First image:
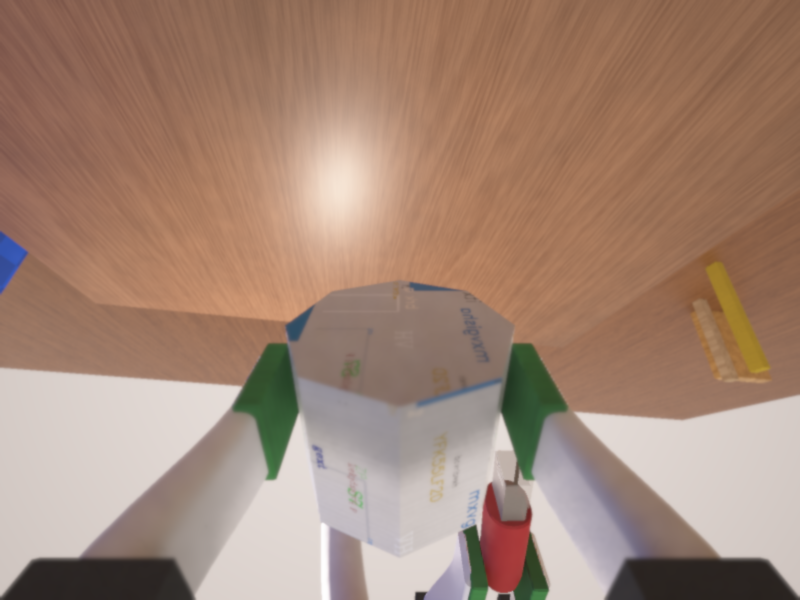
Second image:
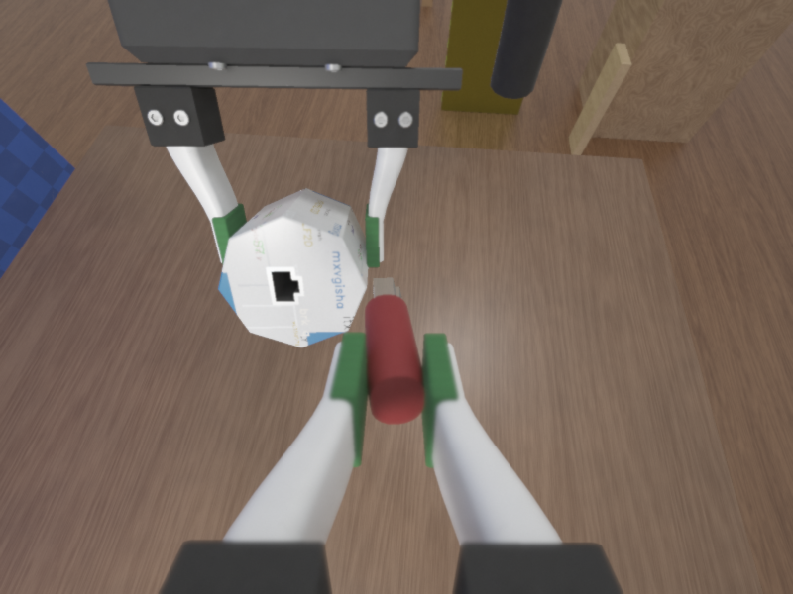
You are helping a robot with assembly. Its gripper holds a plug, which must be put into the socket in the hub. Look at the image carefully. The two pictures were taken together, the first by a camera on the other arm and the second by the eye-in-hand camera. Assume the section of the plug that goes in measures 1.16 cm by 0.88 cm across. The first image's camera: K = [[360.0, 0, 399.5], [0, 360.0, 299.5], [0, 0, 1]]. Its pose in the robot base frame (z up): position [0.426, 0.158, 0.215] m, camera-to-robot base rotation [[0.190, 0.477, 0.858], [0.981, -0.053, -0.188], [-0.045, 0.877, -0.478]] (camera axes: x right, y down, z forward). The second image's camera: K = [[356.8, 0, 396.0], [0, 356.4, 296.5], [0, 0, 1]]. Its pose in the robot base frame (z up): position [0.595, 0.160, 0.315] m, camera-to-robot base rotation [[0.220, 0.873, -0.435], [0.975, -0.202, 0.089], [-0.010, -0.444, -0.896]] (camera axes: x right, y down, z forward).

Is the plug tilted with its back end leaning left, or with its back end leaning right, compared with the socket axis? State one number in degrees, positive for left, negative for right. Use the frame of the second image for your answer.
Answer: -3
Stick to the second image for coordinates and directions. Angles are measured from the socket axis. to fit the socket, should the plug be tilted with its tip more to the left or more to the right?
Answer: right
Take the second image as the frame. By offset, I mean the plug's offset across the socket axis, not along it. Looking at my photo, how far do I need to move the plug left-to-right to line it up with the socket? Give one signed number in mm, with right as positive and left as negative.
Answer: -33.4 mm
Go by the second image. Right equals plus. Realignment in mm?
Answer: -33.4 mm
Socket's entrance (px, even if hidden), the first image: (388, 460)
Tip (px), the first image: (512, 466)
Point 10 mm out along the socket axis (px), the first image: (388, 485)
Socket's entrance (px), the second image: (283, 286)
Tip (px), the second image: (383, 293)
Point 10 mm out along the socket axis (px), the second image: (275, 300)
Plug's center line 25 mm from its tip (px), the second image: (388, 334)
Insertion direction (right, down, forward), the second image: [-0.05, -0.48, 0.88]
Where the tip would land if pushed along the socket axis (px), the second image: (383, 288)
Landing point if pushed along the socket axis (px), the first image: (514, 457)
